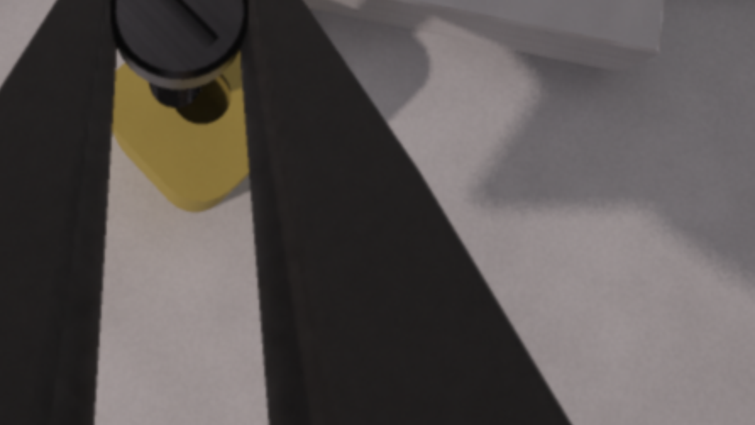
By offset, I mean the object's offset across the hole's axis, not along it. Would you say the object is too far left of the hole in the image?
Yes
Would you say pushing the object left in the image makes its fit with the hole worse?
Yes
